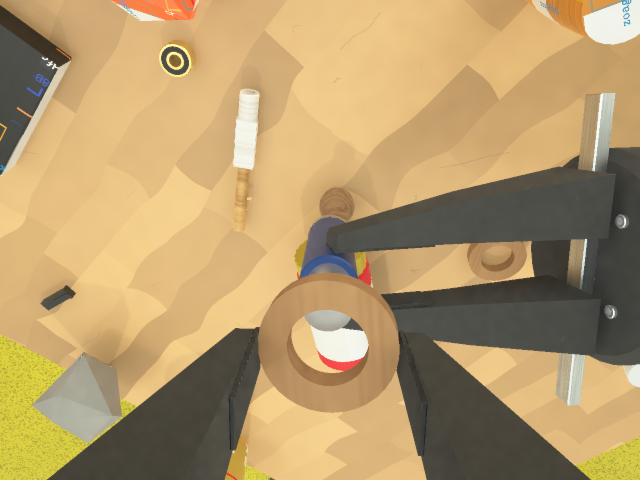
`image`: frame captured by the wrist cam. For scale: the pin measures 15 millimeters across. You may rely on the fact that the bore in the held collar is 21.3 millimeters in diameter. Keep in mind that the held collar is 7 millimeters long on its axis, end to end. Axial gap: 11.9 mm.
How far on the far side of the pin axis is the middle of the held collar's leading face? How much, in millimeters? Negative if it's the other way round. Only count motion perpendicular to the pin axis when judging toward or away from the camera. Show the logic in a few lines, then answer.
Leading end at (330, 337), pin at (327, 307)
Gap along the axis ≈ 11.9 mm
Pushed straight on, it lands at (330, 320)
Its miss has a component of 12.4 px further from the camera
Scale that way ≈ 3.19 px/mm
Offset = 12.4 / 3.19 = 3.9 mm
=> 3.9
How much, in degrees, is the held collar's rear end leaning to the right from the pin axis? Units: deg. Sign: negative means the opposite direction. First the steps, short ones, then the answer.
Leading end at (330, 337)
10 mm back along its center line: (326, 353)
If it were straight, that would be at (329, 353)
The difference has a component of 3.3 px to the left
At about 3.94 px/mm, that's 3.3 / 3.94 = 0.8 mm
Its rear end leans asin(0.8 / 10) = 5° that way, so its leading end points to the right
=> -5
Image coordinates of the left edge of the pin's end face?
(302, 307)
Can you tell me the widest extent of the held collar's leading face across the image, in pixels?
135 px
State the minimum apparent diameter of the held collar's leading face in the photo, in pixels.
124 px
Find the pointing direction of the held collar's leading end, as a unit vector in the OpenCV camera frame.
[0.11, -0.22, 0.97]
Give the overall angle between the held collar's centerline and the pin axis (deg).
5°
